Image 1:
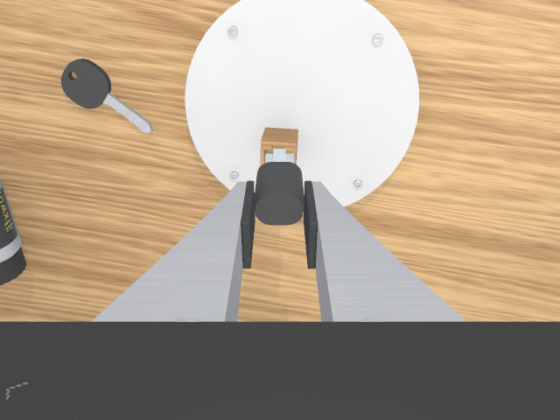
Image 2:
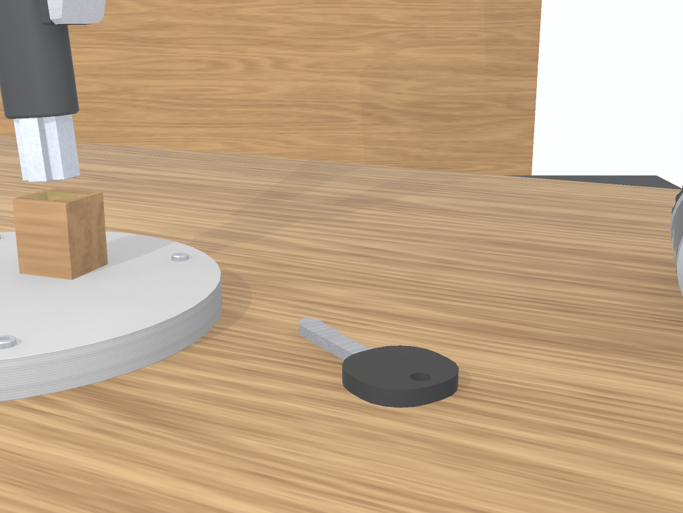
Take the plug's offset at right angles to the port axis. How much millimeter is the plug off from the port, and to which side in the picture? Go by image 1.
0.8 mm to the right

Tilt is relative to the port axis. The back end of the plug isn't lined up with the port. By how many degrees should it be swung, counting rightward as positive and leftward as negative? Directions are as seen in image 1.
-4.3°

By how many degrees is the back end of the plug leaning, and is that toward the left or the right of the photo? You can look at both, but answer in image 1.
4.3°, toward the right.

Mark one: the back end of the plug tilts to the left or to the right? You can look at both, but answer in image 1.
right

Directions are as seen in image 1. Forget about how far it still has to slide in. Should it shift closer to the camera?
No
